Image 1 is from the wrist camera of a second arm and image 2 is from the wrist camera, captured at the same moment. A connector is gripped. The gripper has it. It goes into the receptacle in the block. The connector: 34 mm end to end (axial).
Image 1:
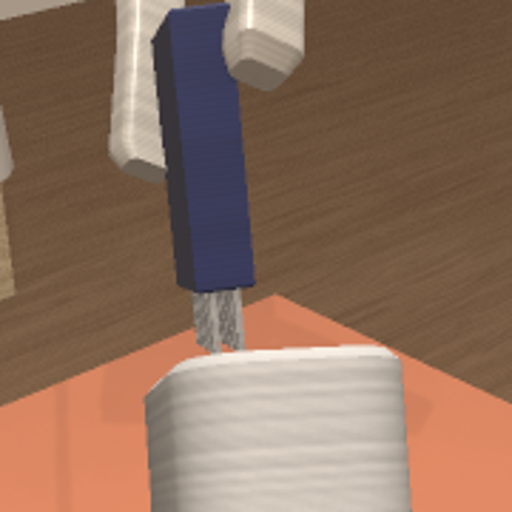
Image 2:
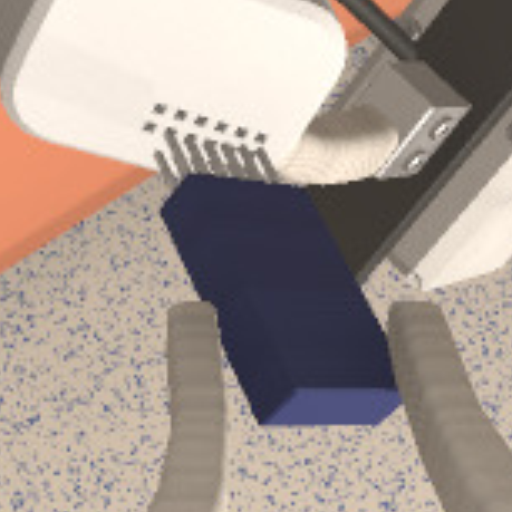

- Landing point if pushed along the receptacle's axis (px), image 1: (221, 365)
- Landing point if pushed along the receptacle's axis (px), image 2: (205, 139)
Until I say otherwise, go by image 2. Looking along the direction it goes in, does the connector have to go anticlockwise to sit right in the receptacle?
Yes
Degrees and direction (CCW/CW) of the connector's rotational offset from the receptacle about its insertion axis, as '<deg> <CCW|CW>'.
3 CW
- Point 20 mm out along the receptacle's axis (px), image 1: (215, 185)
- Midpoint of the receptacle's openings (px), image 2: (205, 133)
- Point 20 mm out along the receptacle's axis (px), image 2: (246, 259)
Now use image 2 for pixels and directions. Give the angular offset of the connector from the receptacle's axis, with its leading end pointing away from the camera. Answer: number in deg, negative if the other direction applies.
-13
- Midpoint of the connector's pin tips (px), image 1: (220, 347)
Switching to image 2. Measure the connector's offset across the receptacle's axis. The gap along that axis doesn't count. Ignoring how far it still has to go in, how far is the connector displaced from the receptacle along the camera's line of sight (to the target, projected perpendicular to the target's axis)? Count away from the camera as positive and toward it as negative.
+1 mm
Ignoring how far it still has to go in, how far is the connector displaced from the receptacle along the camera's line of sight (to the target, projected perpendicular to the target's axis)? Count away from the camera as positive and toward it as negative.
+1 mm
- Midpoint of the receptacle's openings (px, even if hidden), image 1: (227, 365)
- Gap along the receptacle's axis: 2 mm
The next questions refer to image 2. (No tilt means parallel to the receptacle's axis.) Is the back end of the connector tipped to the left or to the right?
right
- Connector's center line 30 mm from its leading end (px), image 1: (191, 59)
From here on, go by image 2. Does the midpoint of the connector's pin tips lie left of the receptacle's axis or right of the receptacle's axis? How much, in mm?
0 mm
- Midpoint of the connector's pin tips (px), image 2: (208, 150)
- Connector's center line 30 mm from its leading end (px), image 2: (324, 377)
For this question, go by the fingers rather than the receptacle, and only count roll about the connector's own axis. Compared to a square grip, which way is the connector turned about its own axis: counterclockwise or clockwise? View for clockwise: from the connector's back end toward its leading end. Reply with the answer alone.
Clockwise
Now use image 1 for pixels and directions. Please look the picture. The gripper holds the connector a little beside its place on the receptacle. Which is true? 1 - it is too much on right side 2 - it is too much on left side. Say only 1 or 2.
2
